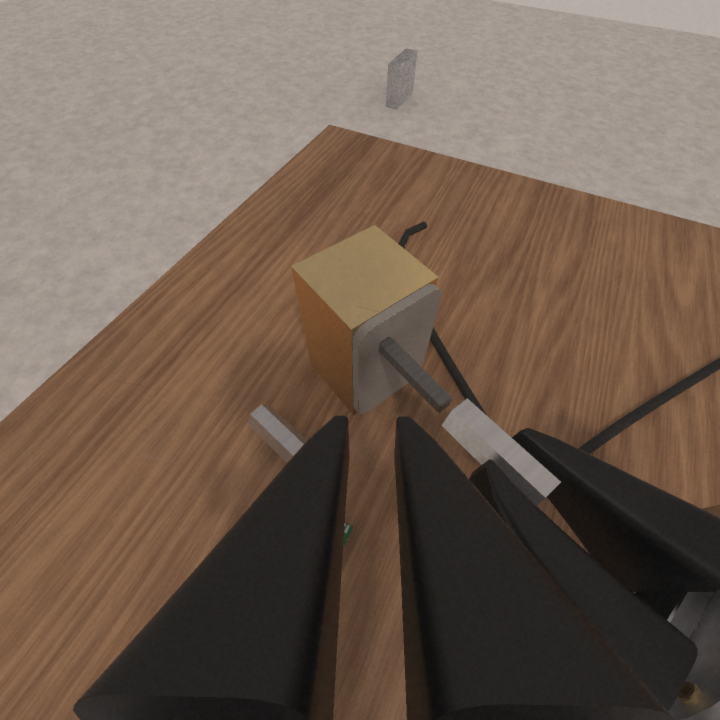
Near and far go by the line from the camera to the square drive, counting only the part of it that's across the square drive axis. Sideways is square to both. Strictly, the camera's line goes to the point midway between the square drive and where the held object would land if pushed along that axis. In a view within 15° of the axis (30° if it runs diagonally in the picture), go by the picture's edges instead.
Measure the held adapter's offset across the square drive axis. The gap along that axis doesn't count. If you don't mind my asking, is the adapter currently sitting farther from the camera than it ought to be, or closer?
closer
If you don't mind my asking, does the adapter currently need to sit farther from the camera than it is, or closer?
farther
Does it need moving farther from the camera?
Yes.
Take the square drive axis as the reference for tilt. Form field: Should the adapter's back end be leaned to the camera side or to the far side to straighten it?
The back end should be leaned 5° to the far side.
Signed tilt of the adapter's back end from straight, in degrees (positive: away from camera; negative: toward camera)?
-5°
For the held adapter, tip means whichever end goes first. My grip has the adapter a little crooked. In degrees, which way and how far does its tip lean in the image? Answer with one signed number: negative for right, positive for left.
2°
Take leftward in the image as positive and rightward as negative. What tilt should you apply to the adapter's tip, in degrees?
-2°
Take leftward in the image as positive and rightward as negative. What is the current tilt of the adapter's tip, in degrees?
2°
